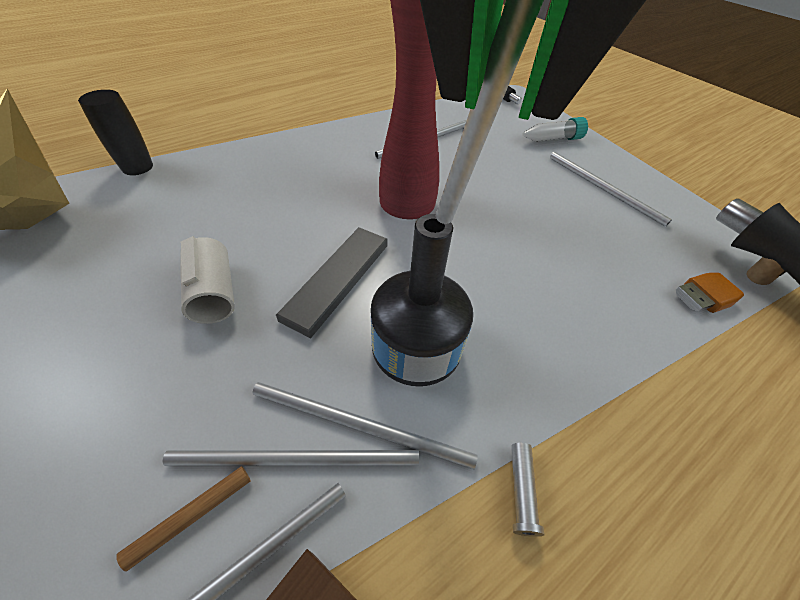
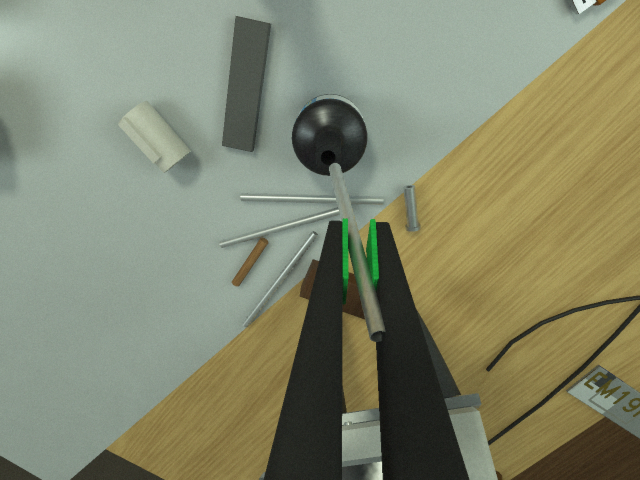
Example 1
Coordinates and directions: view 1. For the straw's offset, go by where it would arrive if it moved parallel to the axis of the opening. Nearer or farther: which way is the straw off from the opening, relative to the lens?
Nearer

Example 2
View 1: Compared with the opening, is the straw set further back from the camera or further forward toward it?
Further forward

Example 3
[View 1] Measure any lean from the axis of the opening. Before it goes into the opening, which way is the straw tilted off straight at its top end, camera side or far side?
Camera side

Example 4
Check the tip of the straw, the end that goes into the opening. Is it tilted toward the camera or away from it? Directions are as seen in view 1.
Away from it

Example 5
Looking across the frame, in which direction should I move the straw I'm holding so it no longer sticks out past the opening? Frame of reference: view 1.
To the left.

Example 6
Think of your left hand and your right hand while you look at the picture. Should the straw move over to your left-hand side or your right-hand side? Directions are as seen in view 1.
It should move over to the left-hand side.

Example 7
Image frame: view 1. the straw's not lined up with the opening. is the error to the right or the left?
to the right

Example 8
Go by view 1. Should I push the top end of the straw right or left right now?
Left

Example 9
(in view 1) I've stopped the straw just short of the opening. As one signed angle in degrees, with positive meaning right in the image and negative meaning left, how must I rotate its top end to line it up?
-6°

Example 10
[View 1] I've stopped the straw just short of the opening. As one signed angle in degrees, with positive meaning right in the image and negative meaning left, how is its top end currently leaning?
6°
